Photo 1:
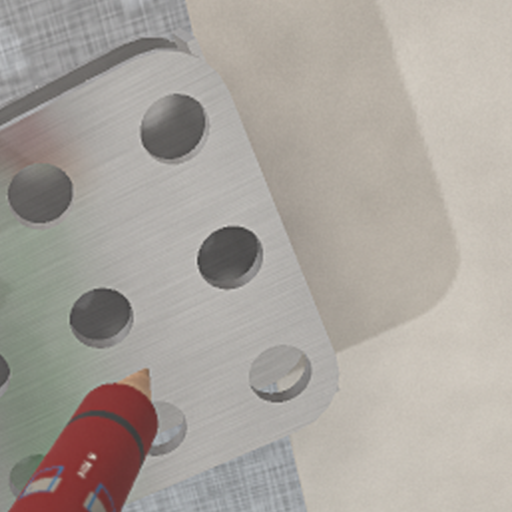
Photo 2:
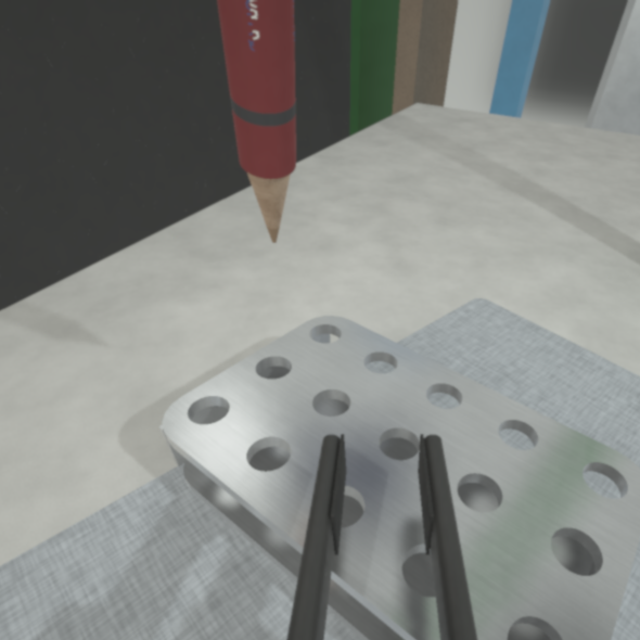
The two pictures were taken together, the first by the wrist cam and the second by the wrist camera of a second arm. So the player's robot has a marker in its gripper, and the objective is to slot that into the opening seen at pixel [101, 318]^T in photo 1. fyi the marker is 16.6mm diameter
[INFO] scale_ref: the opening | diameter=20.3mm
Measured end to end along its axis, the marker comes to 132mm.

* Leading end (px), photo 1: (145, 371)
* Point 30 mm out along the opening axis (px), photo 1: (110, 354)
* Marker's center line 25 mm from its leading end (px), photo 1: (123, 411)
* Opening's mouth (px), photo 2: (331, 402)
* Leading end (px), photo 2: (274, 241)
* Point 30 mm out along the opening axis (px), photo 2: (330, 358)
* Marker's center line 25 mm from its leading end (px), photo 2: (269, 178)
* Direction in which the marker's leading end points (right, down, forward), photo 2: [-0.16, 0.48, 0.86]
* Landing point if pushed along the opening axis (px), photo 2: (293, 411)
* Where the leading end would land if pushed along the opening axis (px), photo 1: (109, 257)
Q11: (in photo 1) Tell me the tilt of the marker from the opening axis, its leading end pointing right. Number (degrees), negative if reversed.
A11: 16
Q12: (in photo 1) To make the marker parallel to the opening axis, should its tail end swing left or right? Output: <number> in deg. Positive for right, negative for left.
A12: 16
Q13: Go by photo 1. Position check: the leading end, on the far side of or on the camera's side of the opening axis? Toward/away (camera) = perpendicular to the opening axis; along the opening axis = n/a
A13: Camera's side
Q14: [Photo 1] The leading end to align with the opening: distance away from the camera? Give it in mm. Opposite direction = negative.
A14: 18.6
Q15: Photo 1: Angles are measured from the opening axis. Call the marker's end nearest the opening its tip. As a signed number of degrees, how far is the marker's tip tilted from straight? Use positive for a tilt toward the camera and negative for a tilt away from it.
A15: -8°
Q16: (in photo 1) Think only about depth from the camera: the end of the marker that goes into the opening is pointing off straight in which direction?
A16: Away from the camera
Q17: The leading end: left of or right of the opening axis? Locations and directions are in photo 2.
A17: Left
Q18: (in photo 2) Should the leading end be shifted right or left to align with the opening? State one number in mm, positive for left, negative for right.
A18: -19.6
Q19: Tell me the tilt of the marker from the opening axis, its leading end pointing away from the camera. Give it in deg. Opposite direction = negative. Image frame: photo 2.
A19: 18
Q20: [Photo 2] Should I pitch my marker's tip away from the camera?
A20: No.
